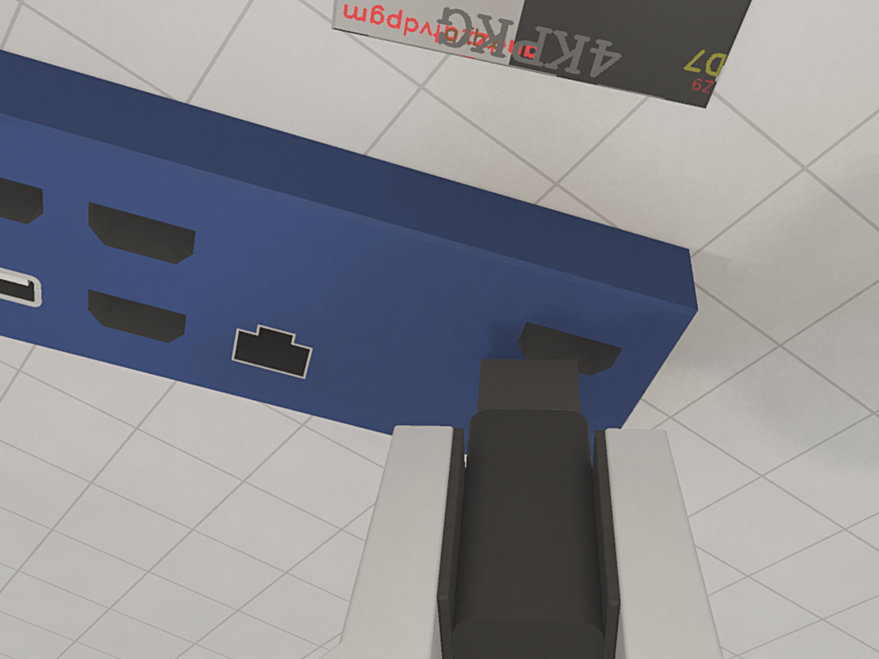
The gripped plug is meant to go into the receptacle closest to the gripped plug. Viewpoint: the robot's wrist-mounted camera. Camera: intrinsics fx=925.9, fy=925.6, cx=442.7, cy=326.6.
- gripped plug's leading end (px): (528, 375)
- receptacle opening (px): (566, 351)
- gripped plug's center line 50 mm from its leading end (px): (527, 635)
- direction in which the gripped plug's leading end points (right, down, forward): [0.08, -0.59, 0.80]
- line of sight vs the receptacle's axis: 45°
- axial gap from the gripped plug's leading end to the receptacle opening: 2.2 mm
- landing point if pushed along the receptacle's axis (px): (529, 366)
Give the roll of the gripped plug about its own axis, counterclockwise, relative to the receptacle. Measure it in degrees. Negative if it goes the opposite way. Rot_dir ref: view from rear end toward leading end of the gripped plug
19
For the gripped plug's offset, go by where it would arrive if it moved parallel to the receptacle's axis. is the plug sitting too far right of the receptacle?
no
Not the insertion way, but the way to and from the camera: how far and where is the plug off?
3.7 mm too far from the camera
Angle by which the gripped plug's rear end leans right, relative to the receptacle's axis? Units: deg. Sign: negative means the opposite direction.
2
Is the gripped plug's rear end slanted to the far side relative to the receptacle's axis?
no
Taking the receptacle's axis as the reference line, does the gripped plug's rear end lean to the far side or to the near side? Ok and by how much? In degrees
near side, 7°
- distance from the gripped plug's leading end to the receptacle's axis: 7.1 mm
